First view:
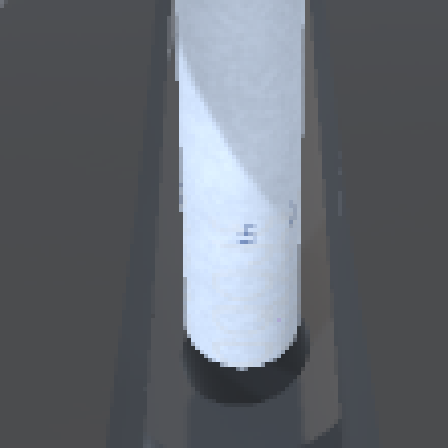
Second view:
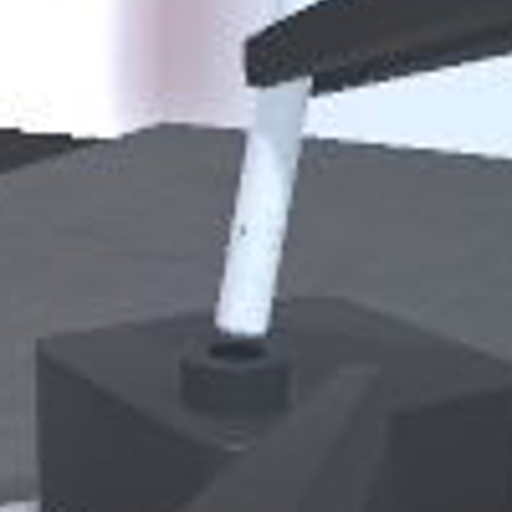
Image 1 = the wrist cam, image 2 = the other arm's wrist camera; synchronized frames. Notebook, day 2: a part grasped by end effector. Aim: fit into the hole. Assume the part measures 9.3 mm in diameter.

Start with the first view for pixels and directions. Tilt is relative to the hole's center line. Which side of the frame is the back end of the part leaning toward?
Right
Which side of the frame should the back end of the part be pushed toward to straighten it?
Left
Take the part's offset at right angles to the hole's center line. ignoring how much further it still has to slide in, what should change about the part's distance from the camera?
make it farther
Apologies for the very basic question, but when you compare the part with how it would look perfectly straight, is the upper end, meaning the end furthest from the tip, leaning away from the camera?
No
